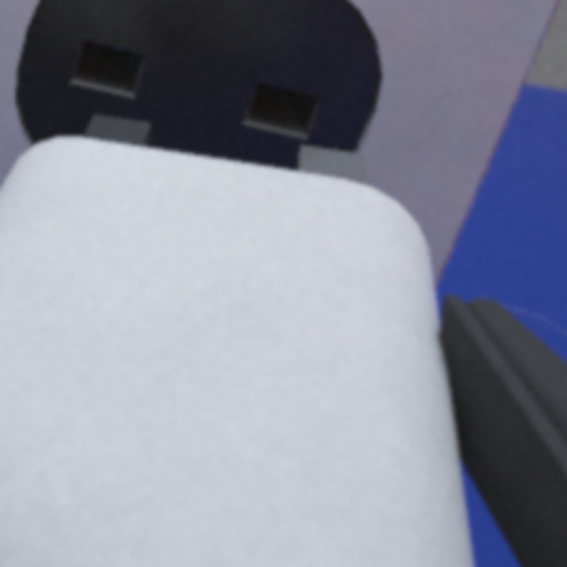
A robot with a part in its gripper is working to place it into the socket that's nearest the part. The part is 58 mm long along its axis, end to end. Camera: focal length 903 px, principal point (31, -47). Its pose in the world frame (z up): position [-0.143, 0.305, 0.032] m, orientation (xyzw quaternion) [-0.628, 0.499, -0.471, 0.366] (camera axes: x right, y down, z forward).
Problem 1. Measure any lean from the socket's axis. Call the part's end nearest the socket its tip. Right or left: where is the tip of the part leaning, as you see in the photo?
right

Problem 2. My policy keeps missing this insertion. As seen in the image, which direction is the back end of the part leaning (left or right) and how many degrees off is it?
Left, 14.8 degrees

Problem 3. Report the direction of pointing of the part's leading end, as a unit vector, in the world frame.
[0.97, -0.23, 0.12]

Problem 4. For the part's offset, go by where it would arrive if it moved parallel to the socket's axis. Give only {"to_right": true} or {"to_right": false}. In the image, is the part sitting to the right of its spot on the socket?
{"to_right": true}

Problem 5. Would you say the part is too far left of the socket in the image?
No

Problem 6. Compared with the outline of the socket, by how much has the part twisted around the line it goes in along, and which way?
Anticlockwise, 13.1°.

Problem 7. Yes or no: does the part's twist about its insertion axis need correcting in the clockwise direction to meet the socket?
Yes

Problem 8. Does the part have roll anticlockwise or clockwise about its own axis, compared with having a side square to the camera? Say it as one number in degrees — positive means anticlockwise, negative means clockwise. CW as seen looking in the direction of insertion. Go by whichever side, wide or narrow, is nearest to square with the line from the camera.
+7.0

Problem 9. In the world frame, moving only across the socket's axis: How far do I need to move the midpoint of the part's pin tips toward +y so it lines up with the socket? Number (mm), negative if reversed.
+1
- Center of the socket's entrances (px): (195, 89)
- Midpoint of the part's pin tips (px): (223, 147)
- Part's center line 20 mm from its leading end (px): (197, 266)
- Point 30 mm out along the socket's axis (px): (233, 230)
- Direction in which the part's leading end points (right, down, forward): [0.30, -0.33, 0.89]

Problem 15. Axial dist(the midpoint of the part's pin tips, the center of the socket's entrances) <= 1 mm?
No
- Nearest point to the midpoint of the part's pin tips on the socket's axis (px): (210, 145)
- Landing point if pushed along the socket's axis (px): (206, 91)
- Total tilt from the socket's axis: 14.8°
